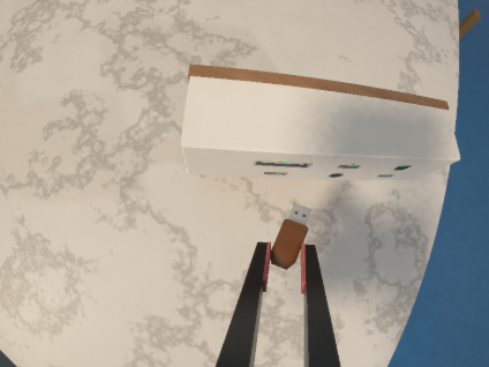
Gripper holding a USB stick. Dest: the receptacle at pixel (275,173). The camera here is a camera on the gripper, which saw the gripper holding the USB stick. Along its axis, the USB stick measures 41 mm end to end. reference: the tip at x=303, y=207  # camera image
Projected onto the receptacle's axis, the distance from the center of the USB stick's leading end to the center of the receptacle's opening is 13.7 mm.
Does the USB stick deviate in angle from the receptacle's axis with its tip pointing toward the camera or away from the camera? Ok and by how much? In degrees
away, 8°
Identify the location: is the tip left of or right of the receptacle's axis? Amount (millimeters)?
right, 15 mm
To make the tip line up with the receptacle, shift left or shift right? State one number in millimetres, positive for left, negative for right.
15
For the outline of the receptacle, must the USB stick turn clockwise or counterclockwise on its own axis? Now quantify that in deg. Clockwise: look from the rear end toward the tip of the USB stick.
Can't tell exactly from this view: probably between 29° clockwise and 0°. A closer look or another angle would help.
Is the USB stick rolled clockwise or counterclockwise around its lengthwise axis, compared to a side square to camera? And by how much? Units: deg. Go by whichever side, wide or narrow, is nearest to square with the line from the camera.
Unclear from this view: somewhere between 9° clockwise and 20° counterclockwise. I'd look again from closer, or from another side.
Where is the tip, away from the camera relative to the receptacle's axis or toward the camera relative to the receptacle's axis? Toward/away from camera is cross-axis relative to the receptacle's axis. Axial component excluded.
away
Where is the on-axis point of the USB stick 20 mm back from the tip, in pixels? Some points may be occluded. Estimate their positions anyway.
x=291, y=235
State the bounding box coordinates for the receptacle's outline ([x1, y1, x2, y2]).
[263, 171, 288, 175]
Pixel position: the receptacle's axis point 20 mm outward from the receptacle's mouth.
x=276, y=210
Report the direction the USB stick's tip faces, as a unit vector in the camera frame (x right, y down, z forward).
[0.37, -0.79, 0.49]
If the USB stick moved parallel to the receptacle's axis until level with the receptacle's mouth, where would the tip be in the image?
x=301, y=186
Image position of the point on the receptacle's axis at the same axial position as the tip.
x=276, y=198
